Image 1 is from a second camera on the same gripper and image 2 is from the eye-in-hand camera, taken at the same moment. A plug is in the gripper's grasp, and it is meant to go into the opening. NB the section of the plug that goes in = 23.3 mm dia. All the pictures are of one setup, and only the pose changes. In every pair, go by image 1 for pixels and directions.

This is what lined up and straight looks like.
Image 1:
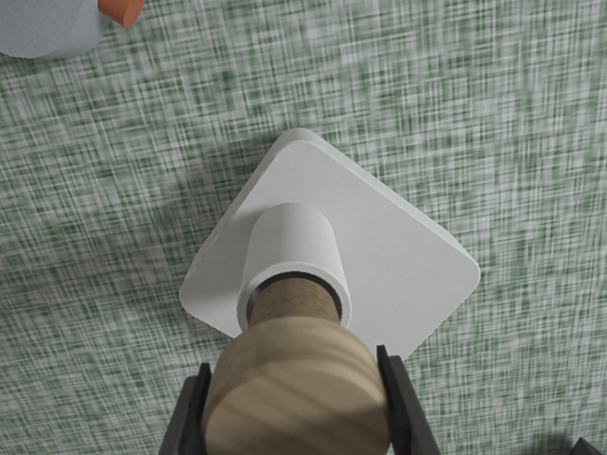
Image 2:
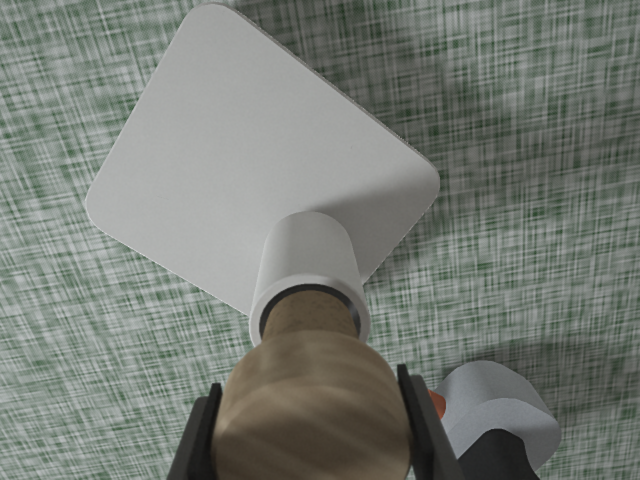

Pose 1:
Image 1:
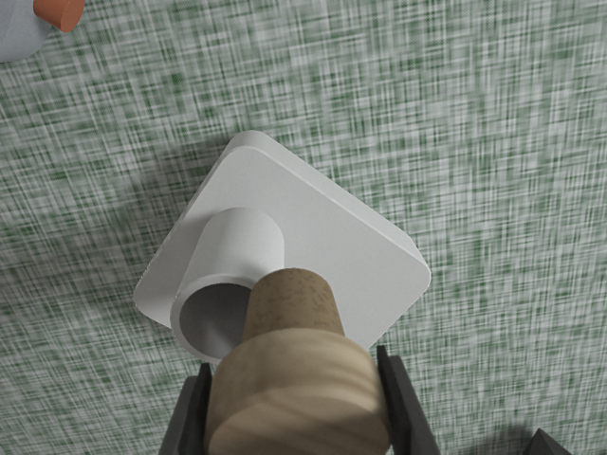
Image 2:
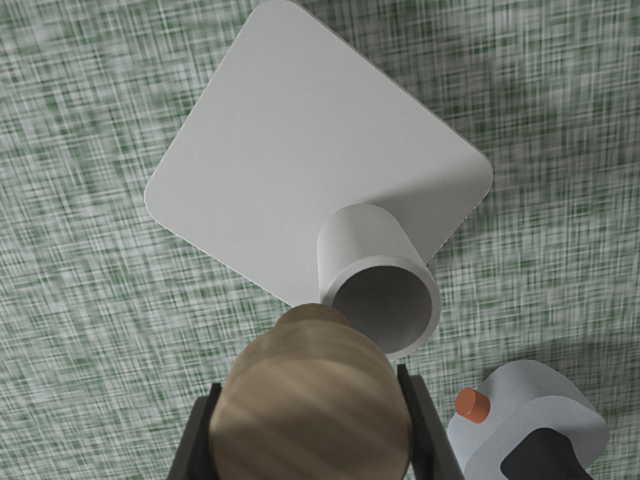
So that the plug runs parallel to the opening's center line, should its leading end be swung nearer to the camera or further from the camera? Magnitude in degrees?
Further, 8°
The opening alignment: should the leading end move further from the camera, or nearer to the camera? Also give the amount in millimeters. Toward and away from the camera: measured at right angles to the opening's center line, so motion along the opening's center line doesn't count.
Further, 9 mm

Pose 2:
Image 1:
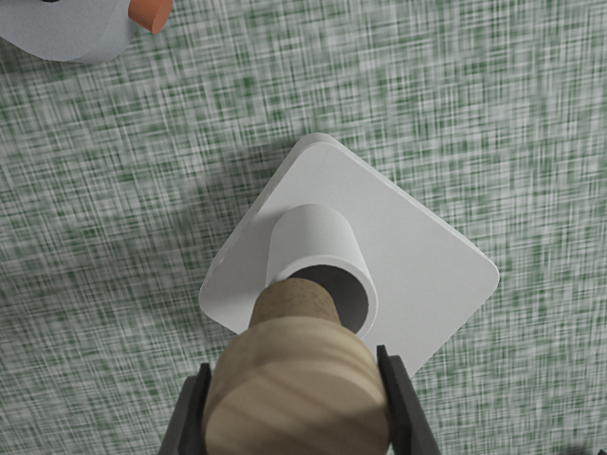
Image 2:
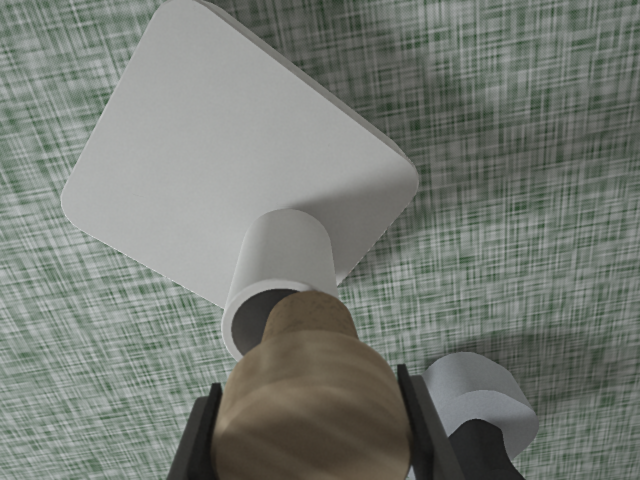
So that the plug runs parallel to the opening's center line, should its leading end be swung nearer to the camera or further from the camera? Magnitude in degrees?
Further, 3°
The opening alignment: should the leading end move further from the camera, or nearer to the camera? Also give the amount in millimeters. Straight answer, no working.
Nearer, 1 mm

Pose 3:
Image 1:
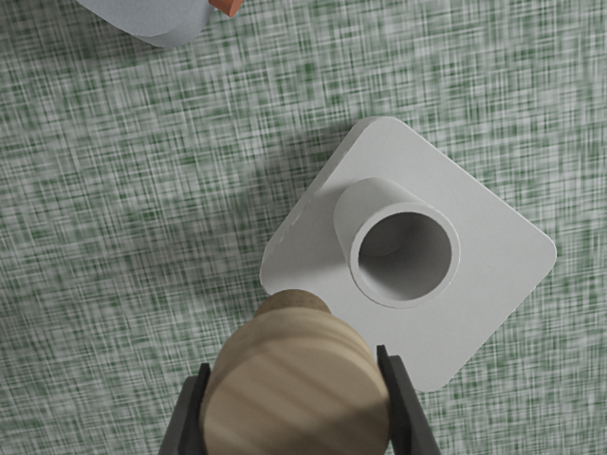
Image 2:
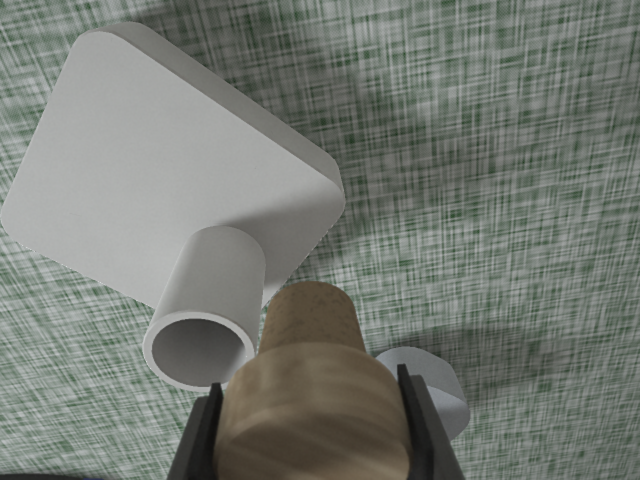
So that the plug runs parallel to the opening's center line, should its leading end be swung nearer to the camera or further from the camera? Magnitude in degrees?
Nearer, 1°
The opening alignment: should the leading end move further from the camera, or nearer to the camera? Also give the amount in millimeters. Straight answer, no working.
Nearer, 7 mm
